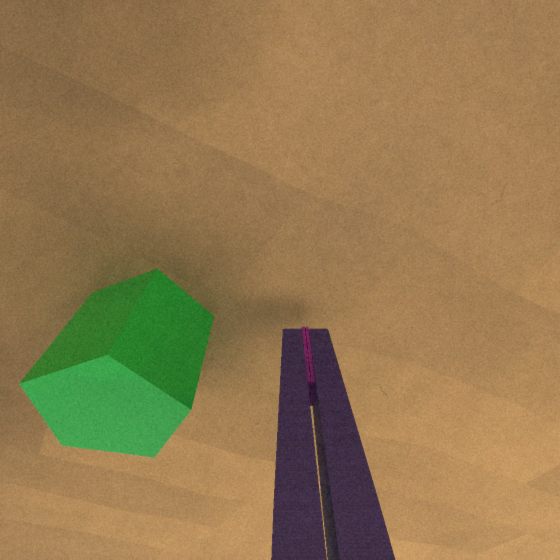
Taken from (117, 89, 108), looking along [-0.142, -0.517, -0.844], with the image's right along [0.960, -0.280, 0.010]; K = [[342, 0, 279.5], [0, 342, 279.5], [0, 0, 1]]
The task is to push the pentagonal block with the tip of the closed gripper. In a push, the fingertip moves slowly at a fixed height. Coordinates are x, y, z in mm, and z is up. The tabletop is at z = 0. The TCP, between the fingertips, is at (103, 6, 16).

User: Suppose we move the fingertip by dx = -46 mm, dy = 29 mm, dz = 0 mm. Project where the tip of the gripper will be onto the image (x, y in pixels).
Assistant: (149, 305)

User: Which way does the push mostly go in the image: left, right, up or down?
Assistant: left

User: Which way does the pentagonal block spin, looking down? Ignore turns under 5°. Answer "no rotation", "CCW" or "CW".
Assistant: CCW
